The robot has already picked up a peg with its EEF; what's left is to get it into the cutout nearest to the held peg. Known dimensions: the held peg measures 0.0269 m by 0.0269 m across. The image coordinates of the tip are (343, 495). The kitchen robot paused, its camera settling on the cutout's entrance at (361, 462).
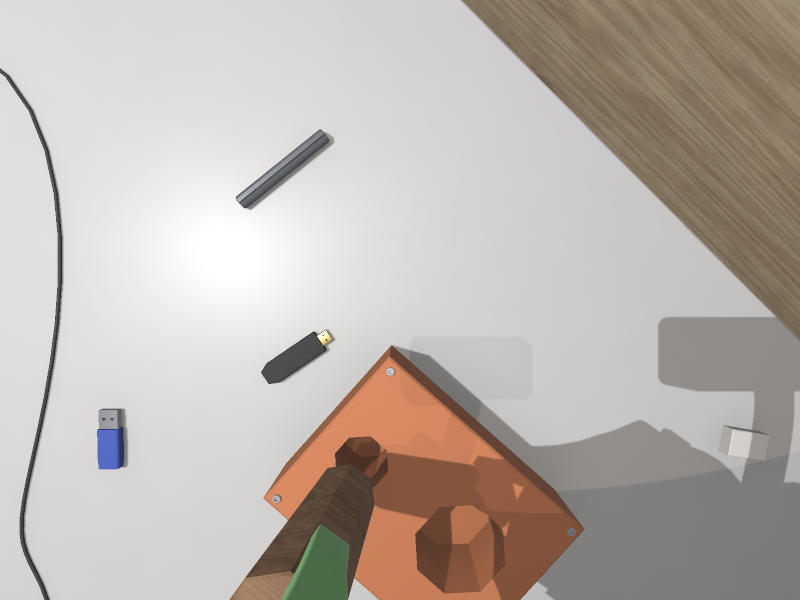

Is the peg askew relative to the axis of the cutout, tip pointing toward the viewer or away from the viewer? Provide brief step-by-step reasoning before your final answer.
If it were straight, the peg would be seen about 25° from end-on
It's seen about 19° from end-on
Its back end leans 25 - 19 = 6° toward the viewer, so its tip points away from the viewer
So: Away

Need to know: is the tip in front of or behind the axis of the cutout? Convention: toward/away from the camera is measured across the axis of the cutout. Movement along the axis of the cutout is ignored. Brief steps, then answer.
Tip at (343, 495), cutout at (361, 462)
Gap along the axis ≈ 35.0 mm
Pushed straight in, it lands at (352, 466)
Its miss has a component of 6.2 px away from the viewer
Scale that way ≈ 1.87 px/mm
Offset = 6.2 / 1.87 = 3.3 mm
So: Behind

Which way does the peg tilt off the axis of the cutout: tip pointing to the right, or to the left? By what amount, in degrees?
Right, 4°
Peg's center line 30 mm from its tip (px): (332, 519)
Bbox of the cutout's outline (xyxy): [335, 436, 387, 488]
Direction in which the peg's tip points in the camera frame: [0.04, 0.10, 0.99]
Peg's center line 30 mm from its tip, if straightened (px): (334, 529)
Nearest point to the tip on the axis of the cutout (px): (354, 490)
